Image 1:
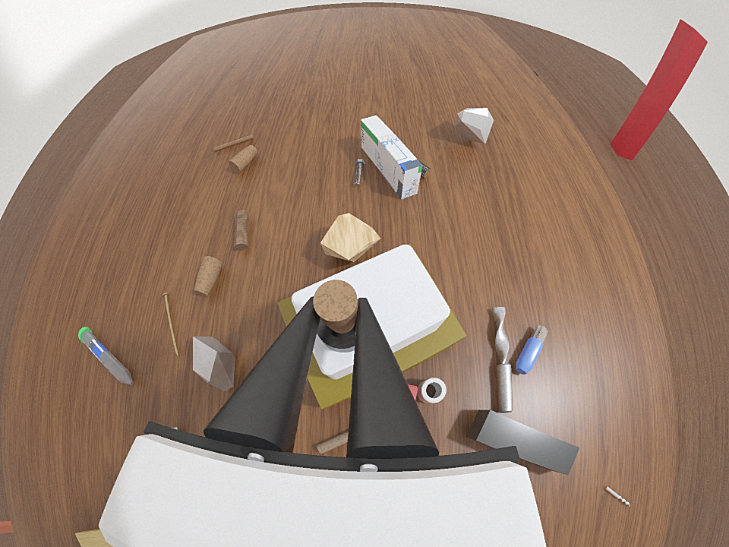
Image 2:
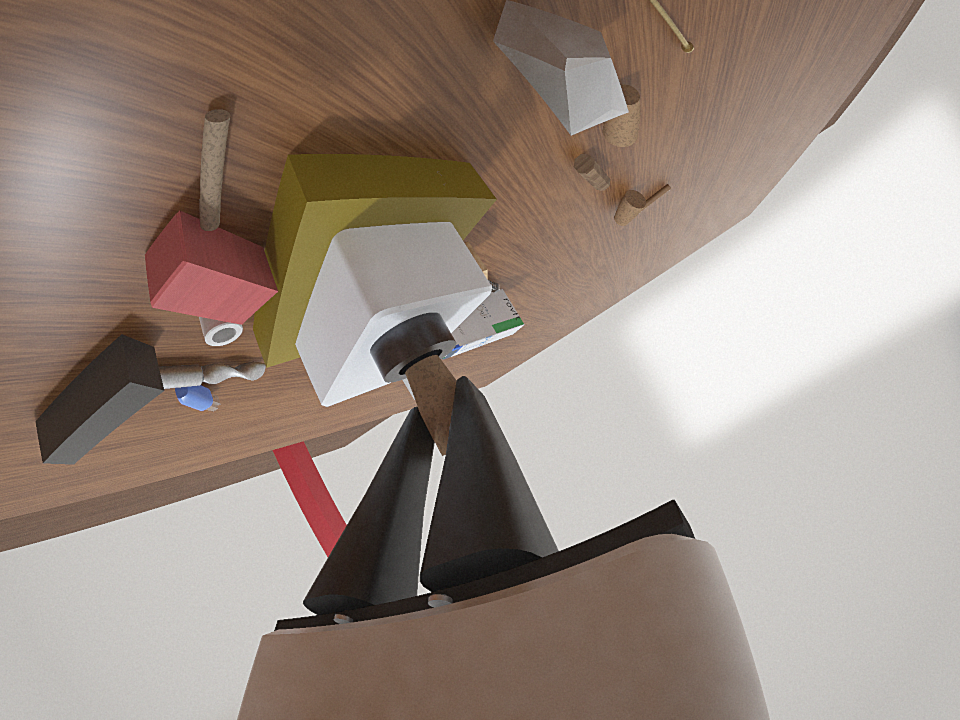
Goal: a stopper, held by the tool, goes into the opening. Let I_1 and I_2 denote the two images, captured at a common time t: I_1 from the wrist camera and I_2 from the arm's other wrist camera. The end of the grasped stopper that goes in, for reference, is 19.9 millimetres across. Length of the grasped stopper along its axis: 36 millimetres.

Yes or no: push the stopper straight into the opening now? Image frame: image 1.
Yes. It's lined up and straight, so slide it straight in.
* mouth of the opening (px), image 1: (342, 321)
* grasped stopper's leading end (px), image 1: (342, 320)
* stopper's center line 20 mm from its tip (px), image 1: (338, 310)
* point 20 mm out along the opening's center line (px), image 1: (338, 311)
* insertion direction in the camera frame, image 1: [0.02, 0.42, 0.91]
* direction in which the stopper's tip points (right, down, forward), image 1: [0.02, 0.42, 0.91]
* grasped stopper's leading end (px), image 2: (421, 364)
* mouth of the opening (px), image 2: (420, 362)
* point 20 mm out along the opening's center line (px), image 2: (444, 405)
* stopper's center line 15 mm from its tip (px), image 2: (439, 397)
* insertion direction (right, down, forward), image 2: [-0.49, -0.86, 0.16]
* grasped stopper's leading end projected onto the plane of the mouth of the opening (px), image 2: (420, 362)
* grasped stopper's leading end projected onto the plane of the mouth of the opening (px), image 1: (342, 321)
